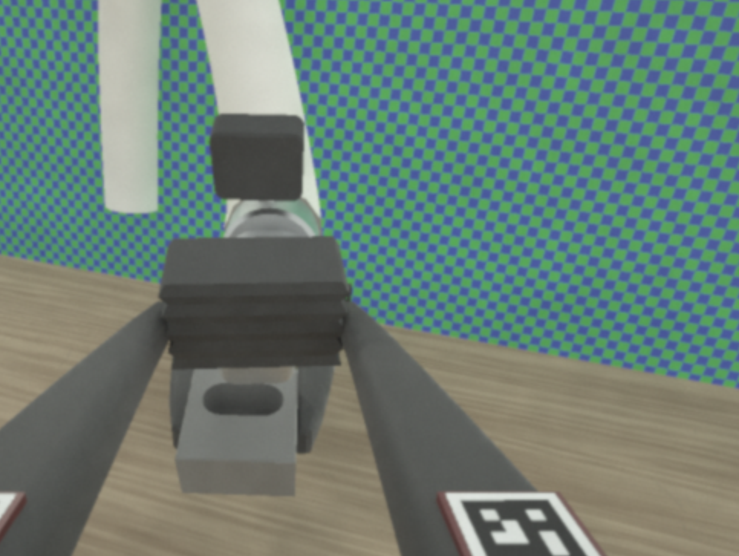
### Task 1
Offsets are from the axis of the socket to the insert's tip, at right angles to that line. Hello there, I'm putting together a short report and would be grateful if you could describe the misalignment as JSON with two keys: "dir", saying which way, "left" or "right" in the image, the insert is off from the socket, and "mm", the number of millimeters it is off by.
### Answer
{"dir": "right", "mm": 5}
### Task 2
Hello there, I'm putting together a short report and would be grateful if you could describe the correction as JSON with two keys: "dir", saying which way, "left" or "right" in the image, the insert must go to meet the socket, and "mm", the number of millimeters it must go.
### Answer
{"dir": "left", "mm": 5}
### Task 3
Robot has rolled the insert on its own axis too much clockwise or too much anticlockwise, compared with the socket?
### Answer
anticlockwise
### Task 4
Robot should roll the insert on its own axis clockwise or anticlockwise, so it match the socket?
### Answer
clockwise
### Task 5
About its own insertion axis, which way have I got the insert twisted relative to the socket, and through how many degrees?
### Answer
Counterclockwise, through 4.6 degrees.
